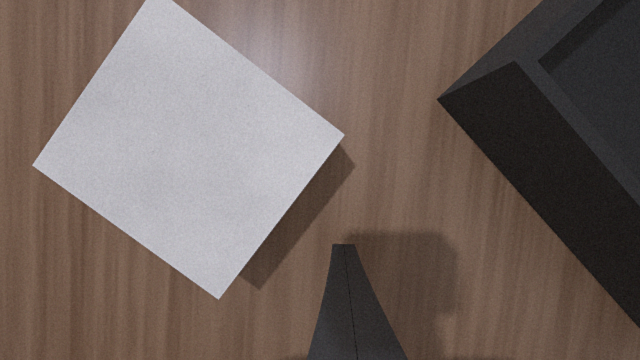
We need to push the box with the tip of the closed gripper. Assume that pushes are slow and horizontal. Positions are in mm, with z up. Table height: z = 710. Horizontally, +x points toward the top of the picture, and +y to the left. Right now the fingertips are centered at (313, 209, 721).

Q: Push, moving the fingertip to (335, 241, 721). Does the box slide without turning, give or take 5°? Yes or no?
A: Yes
